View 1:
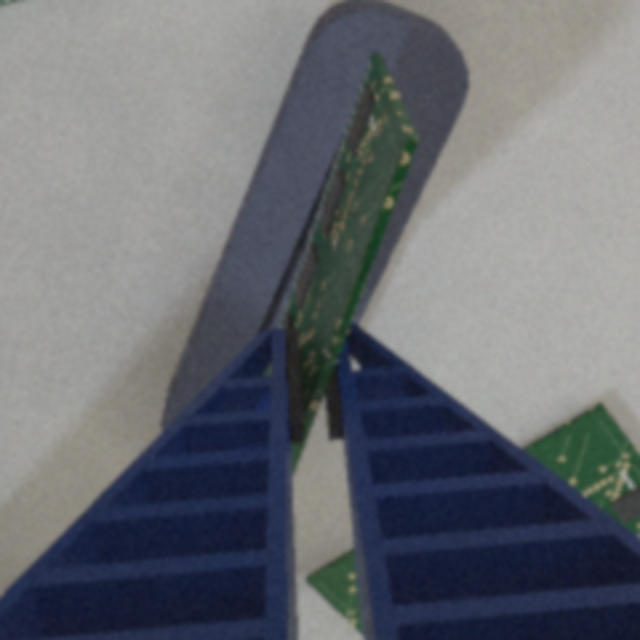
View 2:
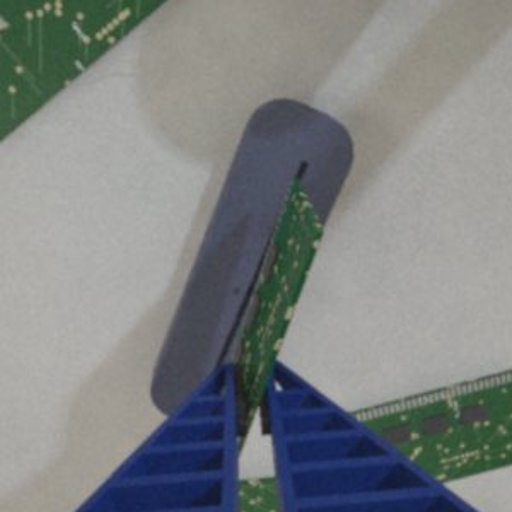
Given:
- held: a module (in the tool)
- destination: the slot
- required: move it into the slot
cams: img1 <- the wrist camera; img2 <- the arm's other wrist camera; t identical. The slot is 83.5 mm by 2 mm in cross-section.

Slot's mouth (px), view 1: [296, 256]
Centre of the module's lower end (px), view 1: [302, 268]
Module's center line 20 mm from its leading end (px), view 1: [306, 326]
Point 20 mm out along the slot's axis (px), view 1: [296, 309]
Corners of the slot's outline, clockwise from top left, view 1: [373, 63], [383, 67], [231, 418], [221, 415]
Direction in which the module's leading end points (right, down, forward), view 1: [-0.08, -0.41, 0.91]
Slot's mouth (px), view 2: [249, 294]
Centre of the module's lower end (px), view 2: [247, 318]
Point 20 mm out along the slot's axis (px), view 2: [253, 325]
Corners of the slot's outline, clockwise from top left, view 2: [299, 165], [306, 168], [206, 403], [200, 401]
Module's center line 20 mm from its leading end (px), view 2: [250, 354]
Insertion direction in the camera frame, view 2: [-0.10, -0.41, 0.91]
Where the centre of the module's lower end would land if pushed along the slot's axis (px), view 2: [245, 302]
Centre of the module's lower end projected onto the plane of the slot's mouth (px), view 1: [302, 243]
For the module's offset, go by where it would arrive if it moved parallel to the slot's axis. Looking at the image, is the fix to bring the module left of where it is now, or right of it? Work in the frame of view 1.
The fix is to bring it left.
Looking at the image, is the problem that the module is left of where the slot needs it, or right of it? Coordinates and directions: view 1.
It's right of it.
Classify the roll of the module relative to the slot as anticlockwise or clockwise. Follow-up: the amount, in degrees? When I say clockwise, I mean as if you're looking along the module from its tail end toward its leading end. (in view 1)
Anticlockwise, 4.3 degrees
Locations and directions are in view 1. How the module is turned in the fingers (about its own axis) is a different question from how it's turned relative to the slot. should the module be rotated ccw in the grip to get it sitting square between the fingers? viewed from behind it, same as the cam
yes
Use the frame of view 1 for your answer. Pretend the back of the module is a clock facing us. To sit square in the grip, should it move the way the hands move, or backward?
It should move backward, 20.6°.
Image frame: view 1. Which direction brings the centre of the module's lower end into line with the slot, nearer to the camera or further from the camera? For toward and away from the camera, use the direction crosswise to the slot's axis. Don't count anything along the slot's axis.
Further
